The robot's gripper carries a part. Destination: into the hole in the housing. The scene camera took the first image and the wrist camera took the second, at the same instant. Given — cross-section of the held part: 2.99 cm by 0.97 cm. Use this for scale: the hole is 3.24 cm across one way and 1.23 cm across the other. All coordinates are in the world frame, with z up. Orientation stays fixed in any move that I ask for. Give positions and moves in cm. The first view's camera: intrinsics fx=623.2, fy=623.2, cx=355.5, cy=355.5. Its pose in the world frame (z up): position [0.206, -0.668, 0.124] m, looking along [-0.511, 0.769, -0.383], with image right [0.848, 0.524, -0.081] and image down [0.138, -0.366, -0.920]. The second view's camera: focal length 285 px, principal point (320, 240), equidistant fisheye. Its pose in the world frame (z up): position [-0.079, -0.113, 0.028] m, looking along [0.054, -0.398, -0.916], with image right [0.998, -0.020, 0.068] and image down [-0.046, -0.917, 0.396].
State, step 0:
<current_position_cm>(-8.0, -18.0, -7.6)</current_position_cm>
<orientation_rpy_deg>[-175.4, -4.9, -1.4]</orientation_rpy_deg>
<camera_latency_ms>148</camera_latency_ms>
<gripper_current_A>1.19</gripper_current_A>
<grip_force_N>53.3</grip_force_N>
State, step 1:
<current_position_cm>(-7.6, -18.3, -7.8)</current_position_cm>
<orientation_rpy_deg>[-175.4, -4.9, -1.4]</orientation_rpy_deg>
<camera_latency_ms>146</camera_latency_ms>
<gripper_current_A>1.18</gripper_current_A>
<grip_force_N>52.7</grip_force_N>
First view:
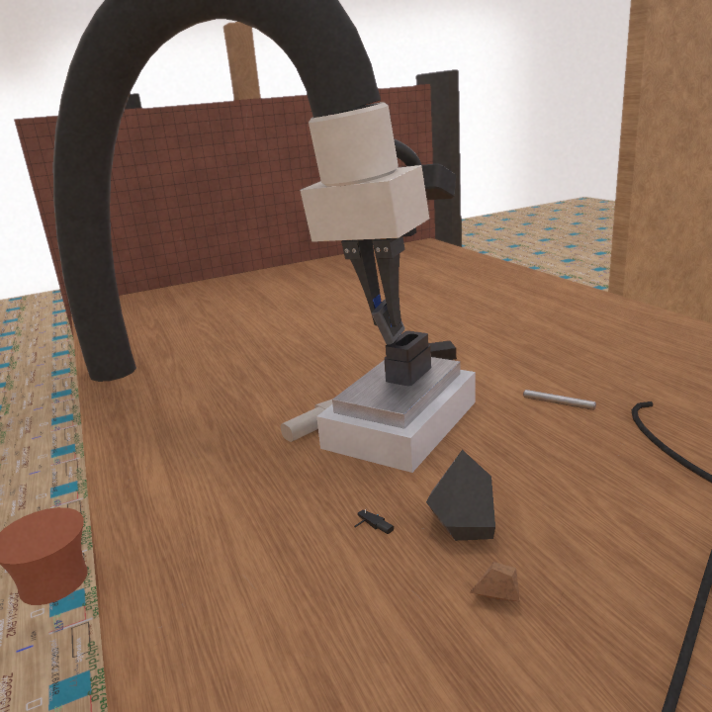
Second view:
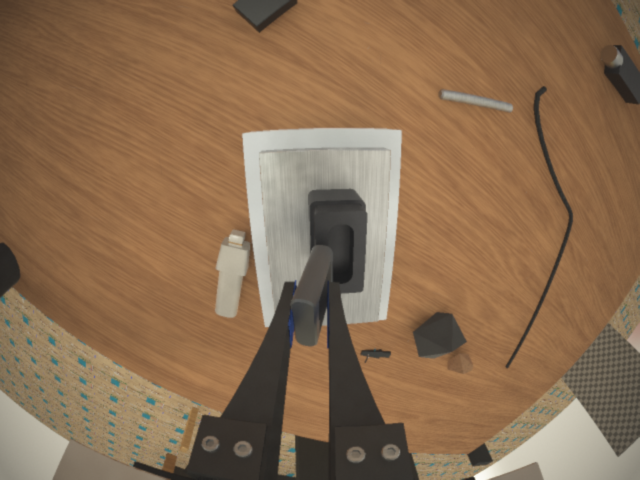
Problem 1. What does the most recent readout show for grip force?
52.7 N
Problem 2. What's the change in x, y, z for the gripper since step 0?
(0.4, -0.3, -0.2)
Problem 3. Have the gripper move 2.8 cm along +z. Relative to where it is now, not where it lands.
(0.0, 0.0, 2.8)
